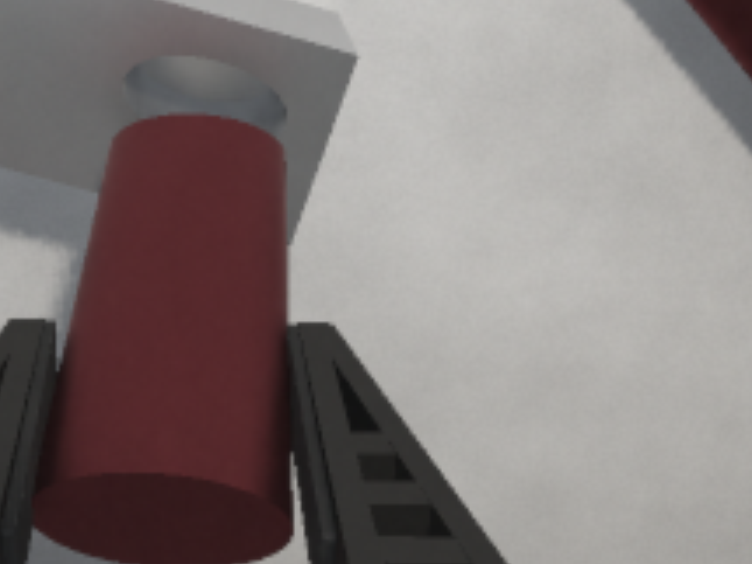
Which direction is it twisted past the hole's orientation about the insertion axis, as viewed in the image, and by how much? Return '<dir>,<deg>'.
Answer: counterclockwise,16

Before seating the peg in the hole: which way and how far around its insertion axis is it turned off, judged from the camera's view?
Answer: counterclockwise 16°

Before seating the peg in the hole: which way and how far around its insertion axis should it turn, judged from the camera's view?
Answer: clockwise 16°

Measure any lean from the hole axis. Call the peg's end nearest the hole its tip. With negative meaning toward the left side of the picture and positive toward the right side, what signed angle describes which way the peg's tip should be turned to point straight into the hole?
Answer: -5°

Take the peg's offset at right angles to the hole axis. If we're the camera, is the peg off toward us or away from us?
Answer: away from us

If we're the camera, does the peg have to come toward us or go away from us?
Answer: toward us

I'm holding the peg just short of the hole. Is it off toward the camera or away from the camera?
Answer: It's off away from the camera.

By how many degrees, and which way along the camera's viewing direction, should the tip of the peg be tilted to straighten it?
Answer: 11° away from the camera

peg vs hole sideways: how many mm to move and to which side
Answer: 1.7 mm, right
